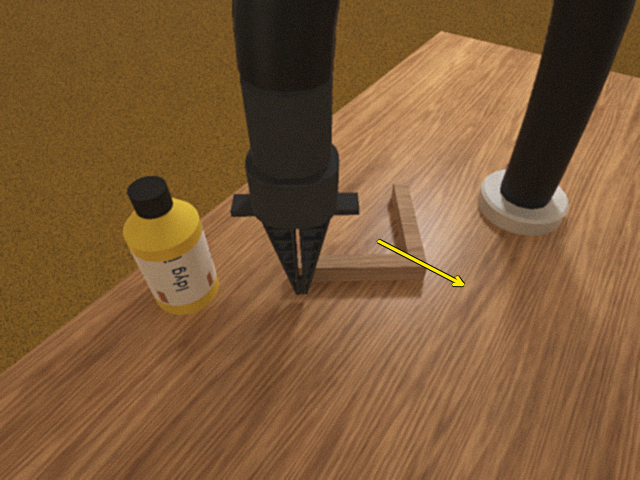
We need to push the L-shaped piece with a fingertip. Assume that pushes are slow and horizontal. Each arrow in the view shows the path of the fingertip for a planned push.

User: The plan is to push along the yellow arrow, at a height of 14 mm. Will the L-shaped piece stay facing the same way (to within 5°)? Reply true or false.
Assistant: true
